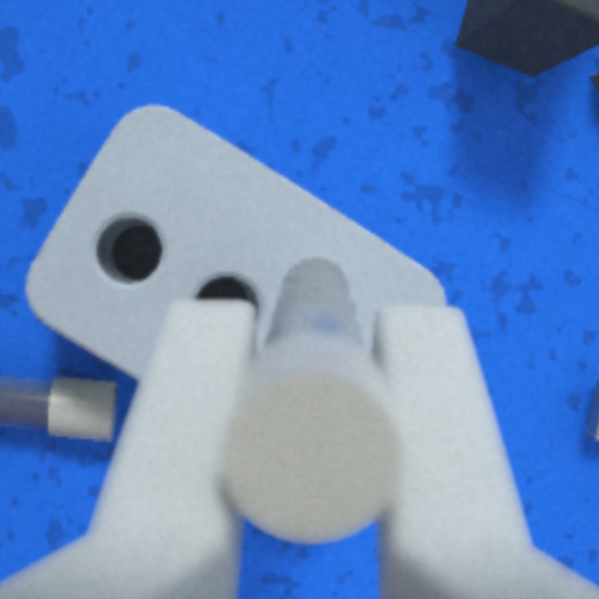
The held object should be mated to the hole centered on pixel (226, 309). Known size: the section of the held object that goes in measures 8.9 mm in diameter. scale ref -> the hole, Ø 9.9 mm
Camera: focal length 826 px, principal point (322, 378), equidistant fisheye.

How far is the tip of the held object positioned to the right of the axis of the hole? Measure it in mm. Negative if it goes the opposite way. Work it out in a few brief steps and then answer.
Leading end at (316, 290), hole at (226, 309)
Gap along the axis ≈ 18.1 mm
Pushed straight in, it lands at (297, 286)
Its miss has a component of 71.2 px to the right
Scale that way ≈ 6.63 px/mm
Offset = 71.2 / 6.63 = 10.7 mm
Answer: +10.7
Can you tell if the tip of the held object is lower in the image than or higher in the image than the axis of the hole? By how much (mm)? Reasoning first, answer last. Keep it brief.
Leading end at (316, 290), hole at (226, 309)
Gap along the axis ≈ 18.1 mm
Pushed straight in, it lands at (297, 286)
Its miss has a component of 22.5 px toward the top of the picture
Scale that way ≈ 6.64 px/mm
Offset = 22.5 / 6.64 = 3.4 mm
Answer: 3.4 mm higher
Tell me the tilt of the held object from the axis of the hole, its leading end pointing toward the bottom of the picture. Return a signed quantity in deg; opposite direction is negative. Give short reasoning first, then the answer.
Leading end at (316, 290)
50 mm back along its center line: (312, 408)
If it were straight, that would be at (425, 316)
The difference has a component of 92.0 px toward the bottom of the picture
At about 14.17 px/mm, that's 92.0 / 14.17 = 6.5 mm
Its back end leans asin(6.5 / 50) = 7° that way, so its leading end points toward the top of the picture
Answer: -7
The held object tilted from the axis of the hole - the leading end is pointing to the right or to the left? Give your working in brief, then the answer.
Leading end at (316, 290)
50 mm back along its center line: (312, 408)
If it were straight, that would be at (425, 316)
The difference has a component of 109.1 px to the left
At about 13.94 px/mm, that's 109.1 / 13.94 = 7.8 mm
Its back end leans asin(7.8 / 50) = 9° that way, so its leading end points to the right
Answer: right
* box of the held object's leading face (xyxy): [285, 260, 346, 320]
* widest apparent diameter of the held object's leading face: 62 px
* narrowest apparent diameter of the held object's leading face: 60 px
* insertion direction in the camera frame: [-0.16, -0.14, 0.98]
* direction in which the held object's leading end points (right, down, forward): [0.00, -0.27, 0.96]
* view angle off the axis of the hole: 4°
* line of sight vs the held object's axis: 10°
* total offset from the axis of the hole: 11.3 mm
